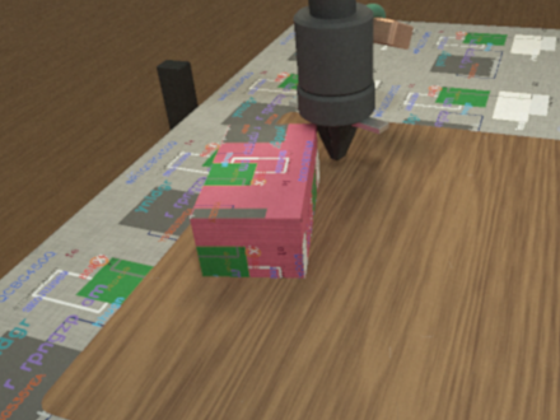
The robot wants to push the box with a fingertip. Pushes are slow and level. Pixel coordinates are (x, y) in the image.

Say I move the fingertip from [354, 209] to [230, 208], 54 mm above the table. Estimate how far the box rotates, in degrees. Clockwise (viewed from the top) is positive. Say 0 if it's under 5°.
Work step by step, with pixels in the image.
In the image, it goes mostly left.
The center of mass is at [263, 194]. Projected to the push's height, it's at [260, 171].
The push's line passes below the center of mass.
Pushing left, below the center of mass, turns it clockwise.
Answer: 34
